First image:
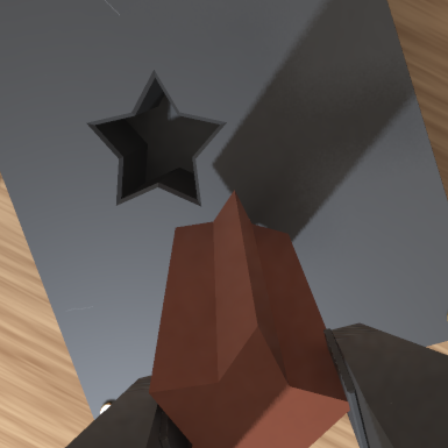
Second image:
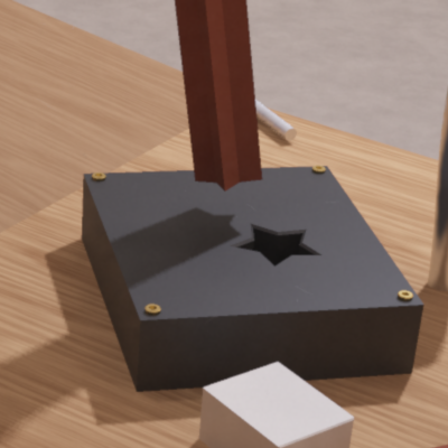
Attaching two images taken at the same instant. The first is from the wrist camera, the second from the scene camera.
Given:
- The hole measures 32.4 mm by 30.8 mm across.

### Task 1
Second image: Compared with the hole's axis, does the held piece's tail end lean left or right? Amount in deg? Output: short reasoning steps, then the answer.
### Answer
Tip at (230, 175)
50 mm back along its center line: (218, 54)
If it were straight, that would be at (240, 54)
The difference has a component of 22.7 px left
At about 2.65 px/mm, that's 22.7 / 2.65 = 8.6 mm
Its tail end leans asin(8.6 / 50) = 10° that way, so its tip points right
=> 10° left
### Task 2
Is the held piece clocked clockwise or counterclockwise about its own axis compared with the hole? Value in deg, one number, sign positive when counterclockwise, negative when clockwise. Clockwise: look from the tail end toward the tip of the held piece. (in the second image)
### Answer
-4
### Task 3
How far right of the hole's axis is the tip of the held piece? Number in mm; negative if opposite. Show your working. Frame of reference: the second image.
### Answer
Tip at (230, 175), hole at (276, 243)
Gap along the axis ≈ 16.3 mm
Pushed straight in, it lands at (227, 213)
Its miss has a component of 52.5 px left
Scale that way ≈ 2.54 px/mm
Offset = 52.5 / 2.54 = 20.7 mm
=> -20.7
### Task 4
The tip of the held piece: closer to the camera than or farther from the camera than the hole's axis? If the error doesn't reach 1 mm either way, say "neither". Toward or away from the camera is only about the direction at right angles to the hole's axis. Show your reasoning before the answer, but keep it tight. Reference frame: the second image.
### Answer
The second image: tip at (230, 175), hole at (276, 243)
The first image: tip at (230, 248), hole at (156, 146)
Let g be the gap along the axis, d the offset away from the second image's camera, and s the offset to the right in the second image
s ≈ -20.7 mm
In the second image it looks 24.6 mm out along the axis: 0.89 g + 0.45 d + 0.01 s = 24.6
In the first image it looks 29.7 mm across the axis (down is positive): 0.89 d - 0.46 s = 29.7
Solving: g = 16.4 mm, d = 22.7 mm
=> farther
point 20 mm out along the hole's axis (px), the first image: (137, 156)
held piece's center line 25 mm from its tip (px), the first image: (233, 272)
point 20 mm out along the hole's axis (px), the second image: (281, 197)
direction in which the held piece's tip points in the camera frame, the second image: [0.10, 0.83, 0.55]
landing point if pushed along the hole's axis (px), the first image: (240, 234)
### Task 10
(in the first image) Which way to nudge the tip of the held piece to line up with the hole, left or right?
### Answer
left
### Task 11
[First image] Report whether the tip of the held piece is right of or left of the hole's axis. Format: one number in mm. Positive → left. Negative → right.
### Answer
-21.5
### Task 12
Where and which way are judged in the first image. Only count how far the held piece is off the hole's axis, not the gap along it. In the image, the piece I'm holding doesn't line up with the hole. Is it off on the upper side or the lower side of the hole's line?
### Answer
lower
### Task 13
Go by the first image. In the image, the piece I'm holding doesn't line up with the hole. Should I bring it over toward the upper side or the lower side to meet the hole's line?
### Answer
upper
